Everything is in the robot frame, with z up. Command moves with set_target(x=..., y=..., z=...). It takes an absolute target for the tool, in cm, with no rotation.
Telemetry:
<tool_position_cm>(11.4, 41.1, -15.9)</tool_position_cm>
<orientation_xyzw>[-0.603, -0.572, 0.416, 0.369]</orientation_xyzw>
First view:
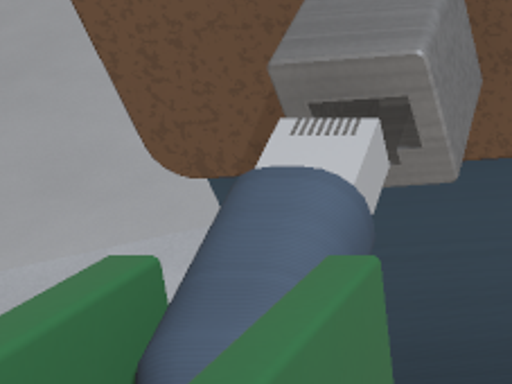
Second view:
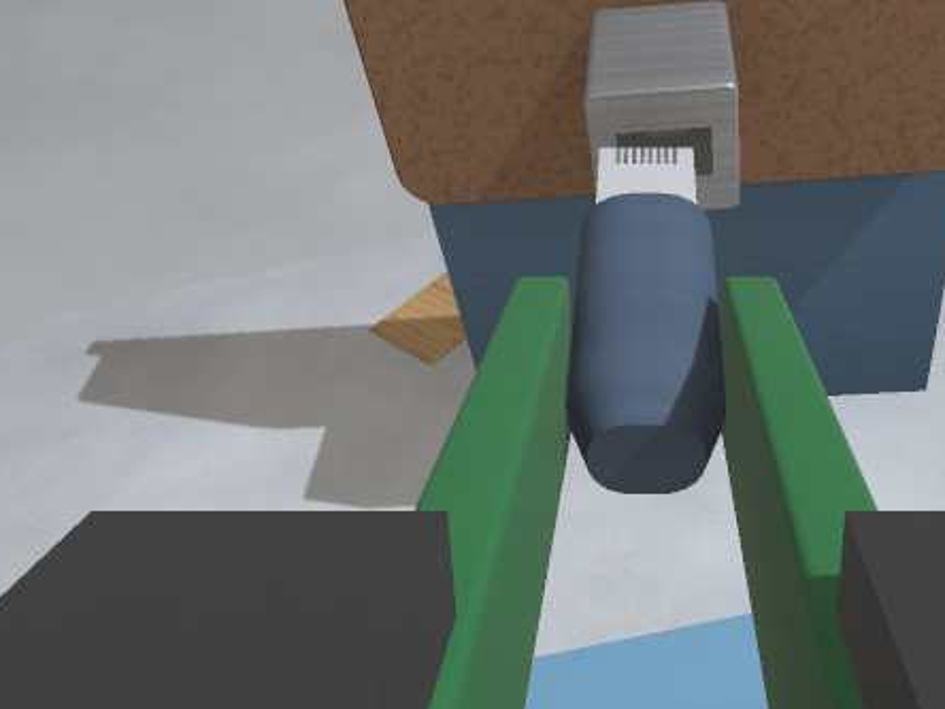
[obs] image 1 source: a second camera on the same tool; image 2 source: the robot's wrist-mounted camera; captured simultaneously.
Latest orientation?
[-0.603, -0.572, 0.416, 0.369]
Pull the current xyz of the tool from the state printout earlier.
(11.4, 41.1, -15.9)
